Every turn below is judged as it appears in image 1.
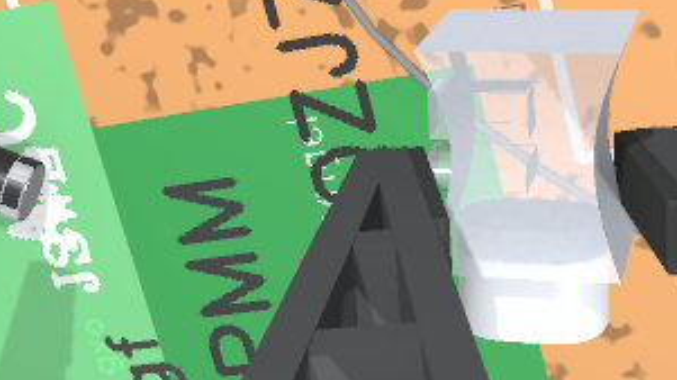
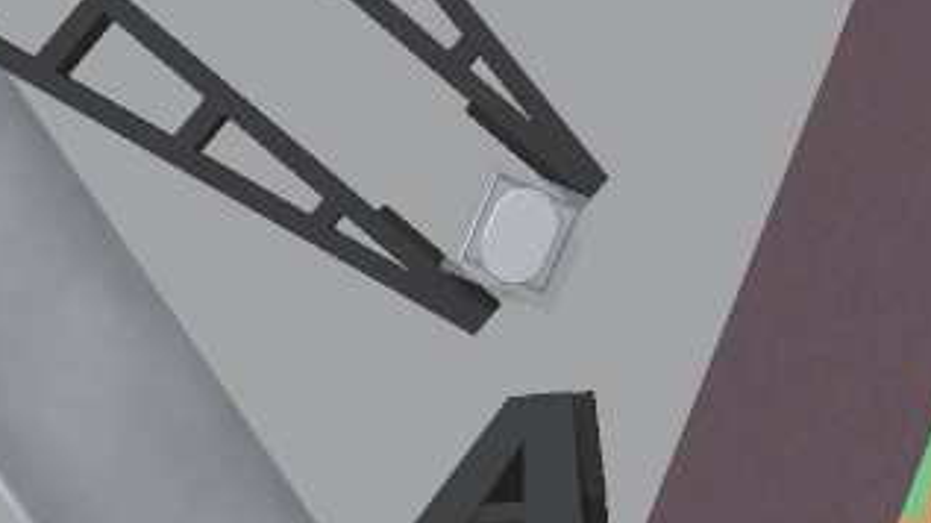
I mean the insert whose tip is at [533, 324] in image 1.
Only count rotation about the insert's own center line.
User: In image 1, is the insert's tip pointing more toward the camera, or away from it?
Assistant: Away
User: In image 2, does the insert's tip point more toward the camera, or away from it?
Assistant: Toward
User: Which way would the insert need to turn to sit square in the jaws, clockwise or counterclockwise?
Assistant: Counterclockwise
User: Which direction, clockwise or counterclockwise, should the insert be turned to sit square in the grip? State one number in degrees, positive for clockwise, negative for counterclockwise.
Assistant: -16.9
